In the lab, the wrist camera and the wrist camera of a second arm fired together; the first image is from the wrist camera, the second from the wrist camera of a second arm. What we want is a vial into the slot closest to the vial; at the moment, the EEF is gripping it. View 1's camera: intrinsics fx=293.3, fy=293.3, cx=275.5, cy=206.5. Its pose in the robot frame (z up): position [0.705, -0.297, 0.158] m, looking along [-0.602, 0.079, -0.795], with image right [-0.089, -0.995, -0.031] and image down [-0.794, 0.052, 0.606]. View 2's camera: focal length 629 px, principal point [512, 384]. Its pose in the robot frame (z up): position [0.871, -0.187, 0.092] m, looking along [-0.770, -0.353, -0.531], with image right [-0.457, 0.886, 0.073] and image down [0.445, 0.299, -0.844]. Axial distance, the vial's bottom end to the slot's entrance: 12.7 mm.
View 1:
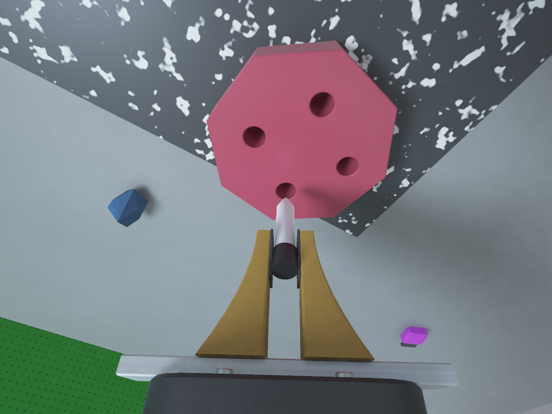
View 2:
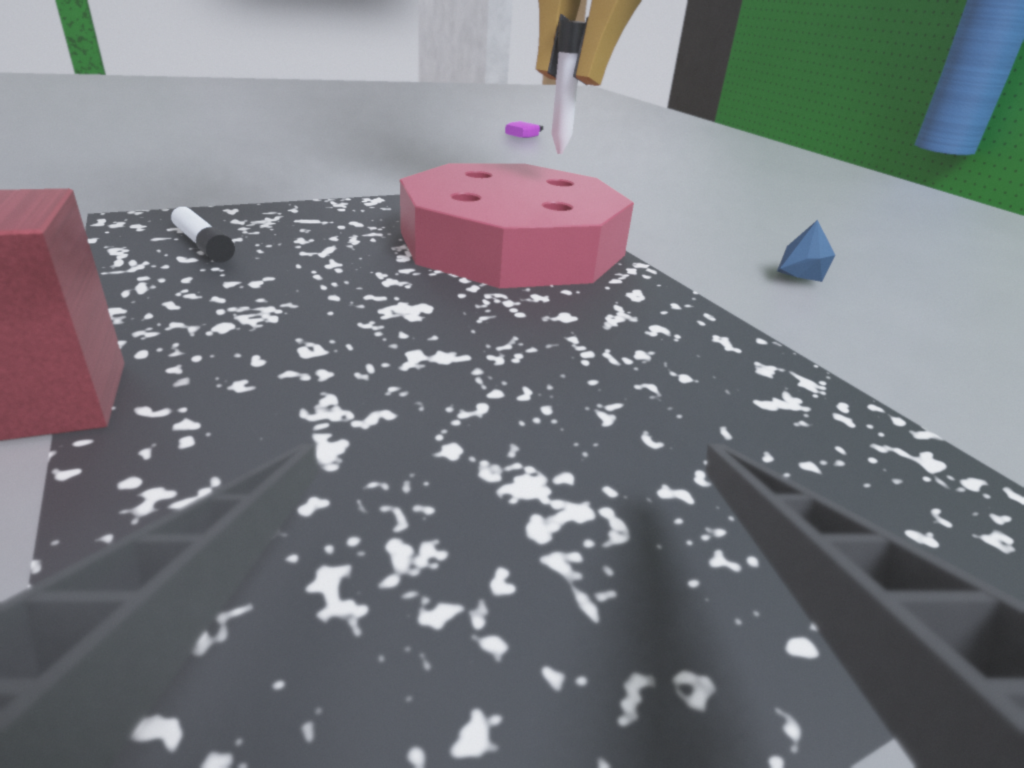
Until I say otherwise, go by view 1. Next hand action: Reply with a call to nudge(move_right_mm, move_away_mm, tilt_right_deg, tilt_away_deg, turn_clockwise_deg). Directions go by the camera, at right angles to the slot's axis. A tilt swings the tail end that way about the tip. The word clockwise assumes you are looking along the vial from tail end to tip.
nudge(0.2, 4.0, 0, 1, 0)
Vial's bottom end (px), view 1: [285, 199]
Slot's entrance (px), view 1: [286, 191]
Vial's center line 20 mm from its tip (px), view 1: [285, 224]
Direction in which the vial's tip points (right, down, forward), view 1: [0.03, -0.59, 0.81]
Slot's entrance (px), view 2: [560, 182]
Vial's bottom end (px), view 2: [559, 153]
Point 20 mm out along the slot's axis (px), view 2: [565, 133]
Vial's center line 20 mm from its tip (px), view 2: [564, 101]
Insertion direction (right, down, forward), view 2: [-0.07, 0.84, 0.53]
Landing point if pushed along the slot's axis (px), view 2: [556, 184]
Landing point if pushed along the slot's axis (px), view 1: [285, 185]
